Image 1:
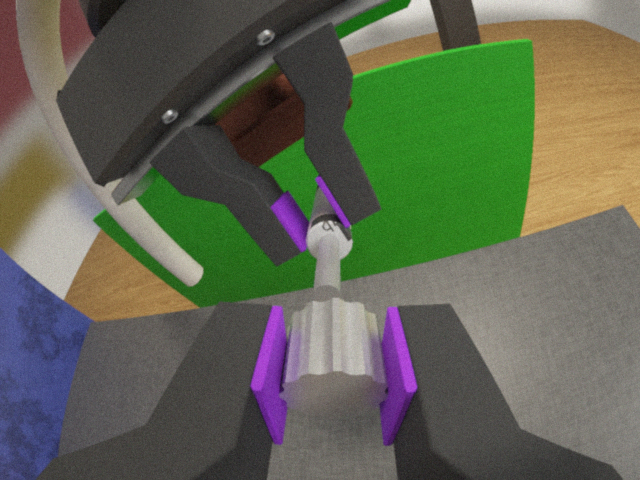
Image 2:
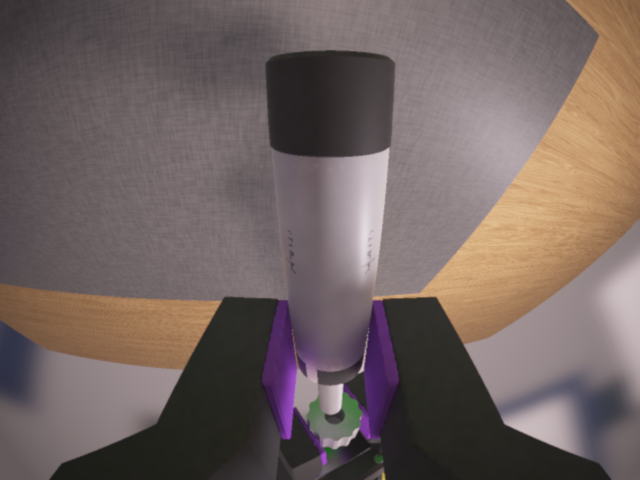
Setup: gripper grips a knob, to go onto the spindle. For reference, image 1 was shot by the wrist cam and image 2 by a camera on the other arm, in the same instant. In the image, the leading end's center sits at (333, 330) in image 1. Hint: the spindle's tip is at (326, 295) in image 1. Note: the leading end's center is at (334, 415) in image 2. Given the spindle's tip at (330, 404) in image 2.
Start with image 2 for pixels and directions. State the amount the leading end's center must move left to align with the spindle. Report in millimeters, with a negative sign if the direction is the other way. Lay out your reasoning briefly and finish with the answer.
Leading end at (334, 415), spindle at (330, 404)
Gap along the axis ≈ 10.6 mm
Pushed straight on, it lands at (335, 402)
Its miss has a component of 4.7 px right
Scale that way ≈ 3.62 px/mm
Offset = 4.7 / 3.62 = 1.3 mm
Answer: +1.3

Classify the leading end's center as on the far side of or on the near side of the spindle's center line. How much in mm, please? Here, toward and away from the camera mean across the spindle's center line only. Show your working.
Image 2: leading end at (334, 415), spindle at (330, 404)
Image 1: leading end at (333, 330), spindle at (326, 295)
Let g be the gap along the axis, d the offset away from image 2's camera, and s the offset to the right in image 2
s ≈ 1.3 mm
In image 2 it looks 3.4 mm out along the axis: 0.4 g - 0.92 d + 0.02 s = 3.4
In image 1 it looks 6.6 mm out along the axis: 0.63 g + 0.64 d - 0.45 s = 6.6
Solving: g = 10.5 mm, d = 0.9 mm
Answer: Far side, 0.9 mm

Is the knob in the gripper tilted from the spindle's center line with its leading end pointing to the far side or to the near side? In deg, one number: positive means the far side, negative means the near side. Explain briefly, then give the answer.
Leading end at (334, 415)
10 mm back along its center line: (333, 423)
If it were straight, that would be at (334, 425)
The difference has a component of 1.9 px to the far side
At about 2.6 px/mm, that's 1.9 / 2.6 = 0.7 mm
Its rear end leans asin(0.7 / 10) = 4° that way, so its leading end points to the near side
Answer: -4
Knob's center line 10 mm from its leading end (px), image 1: (334, 375)
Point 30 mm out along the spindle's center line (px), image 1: (321, 423)
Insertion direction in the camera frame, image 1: [0.02, -0.46, 0.89]
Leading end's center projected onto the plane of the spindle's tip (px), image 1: (334, 296)

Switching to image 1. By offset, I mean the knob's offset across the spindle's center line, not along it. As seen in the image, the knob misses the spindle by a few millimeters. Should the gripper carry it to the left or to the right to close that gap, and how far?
To the left, 1.6 mm

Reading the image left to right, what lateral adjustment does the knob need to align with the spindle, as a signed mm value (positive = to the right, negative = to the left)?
-1.6 mm
